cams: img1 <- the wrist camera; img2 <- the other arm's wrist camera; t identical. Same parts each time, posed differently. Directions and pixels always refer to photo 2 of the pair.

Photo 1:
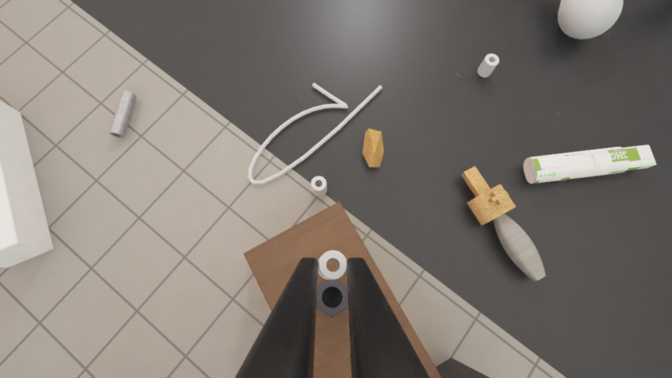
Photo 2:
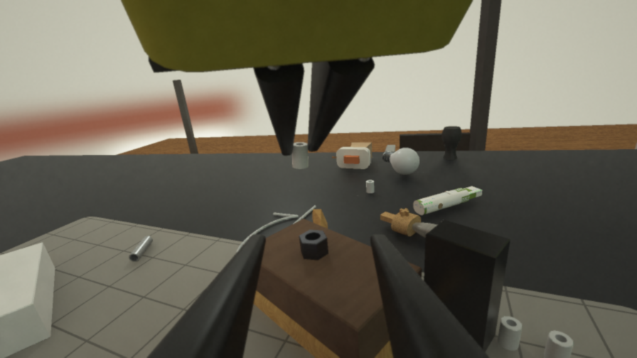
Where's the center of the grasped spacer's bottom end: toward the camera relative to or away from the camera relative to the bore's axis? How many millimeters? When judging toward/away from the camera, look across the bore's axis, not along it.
away, 11 mm
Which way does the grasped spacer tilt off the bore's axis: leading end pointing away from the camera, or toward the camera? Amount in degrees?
away, 2°
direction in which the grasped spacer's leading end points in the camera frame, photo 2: [0.00, 0.93, 0.37]

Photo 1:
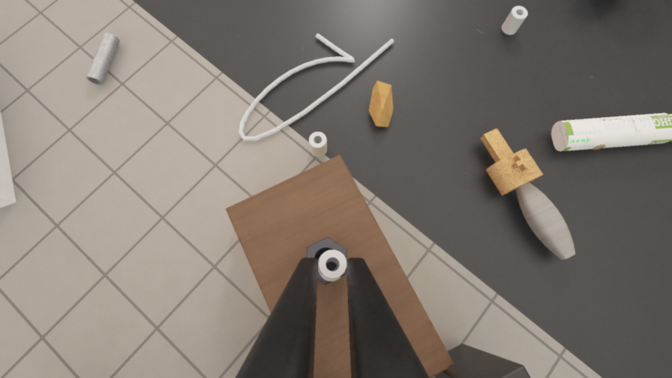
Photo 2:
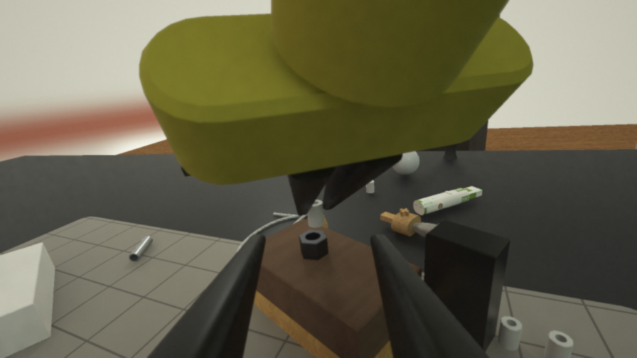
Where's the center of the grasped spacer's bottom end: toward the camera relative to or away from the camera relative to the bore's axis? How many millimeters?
toward, 3 mm
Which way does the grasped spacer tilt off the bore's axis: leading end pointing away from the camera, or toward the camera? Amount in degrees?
toward, 1°
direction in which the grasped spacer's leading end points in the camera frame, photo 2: [0.06, 0.94, 0.33]
